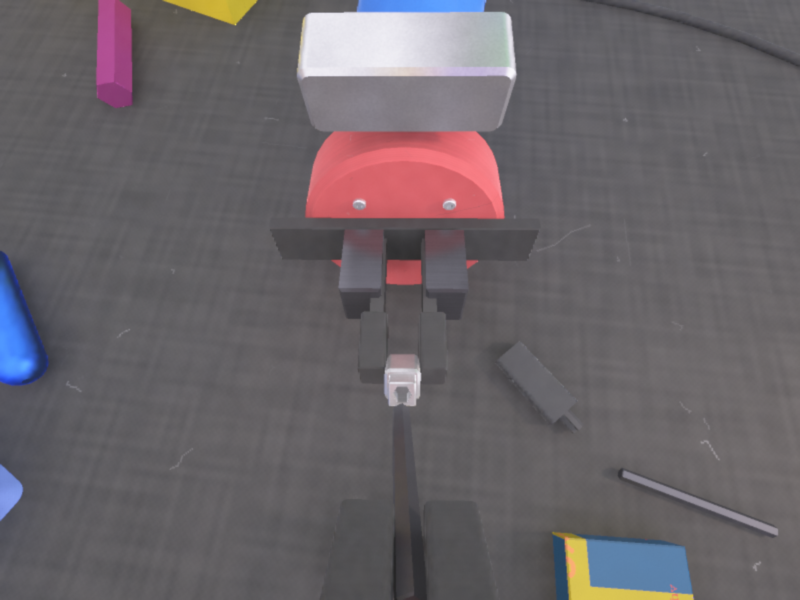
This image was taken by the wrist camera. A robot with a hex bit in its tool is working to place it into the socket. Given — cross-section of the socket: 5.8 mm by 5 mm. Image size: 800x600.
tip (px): [400, 411]
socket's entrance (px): [402, 394]
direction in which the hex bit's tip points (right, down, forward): [-0.02, -0.17, 0.99]
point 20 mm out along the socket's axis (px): [401, 426]

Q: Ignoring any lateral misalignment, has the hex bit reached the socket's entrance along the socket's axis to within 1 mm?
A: no
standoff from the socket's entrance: 3.4 mm
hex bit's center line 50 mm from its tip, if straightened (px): [396, 537]
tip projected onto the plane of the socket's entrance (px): [401, 406]

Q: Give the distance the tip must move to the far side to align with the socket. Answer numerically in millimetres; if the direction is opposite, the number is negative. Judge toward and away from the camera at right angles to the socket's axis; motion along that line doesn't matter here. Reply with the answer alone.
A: -3.7

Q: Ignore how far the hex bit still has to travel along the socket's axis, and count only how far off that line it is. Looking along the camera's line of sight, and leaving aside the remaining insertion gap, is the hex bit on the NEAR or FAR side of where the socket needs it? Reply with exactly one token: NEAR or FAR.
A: FAR

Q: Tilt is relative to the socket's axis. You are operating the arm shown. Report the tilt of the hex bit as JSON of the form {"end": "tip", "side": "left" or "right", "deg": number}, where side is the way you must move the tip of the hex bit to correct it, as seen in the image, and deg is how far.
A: {"end": "tip", "side": "right", "deg": 2}

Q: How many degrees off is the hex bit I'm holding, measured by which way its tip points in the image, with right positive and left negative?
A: -2°

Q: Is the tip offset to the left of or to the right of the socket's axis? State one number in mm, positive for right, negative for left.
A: -0.2

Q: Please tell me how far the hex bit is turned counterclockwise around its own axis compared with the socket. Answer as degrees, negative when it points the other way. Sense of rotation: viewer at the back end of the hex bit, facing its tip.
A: 22

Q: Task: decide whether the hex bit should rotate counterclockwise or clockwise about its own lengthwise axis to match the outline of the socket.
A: clockwise
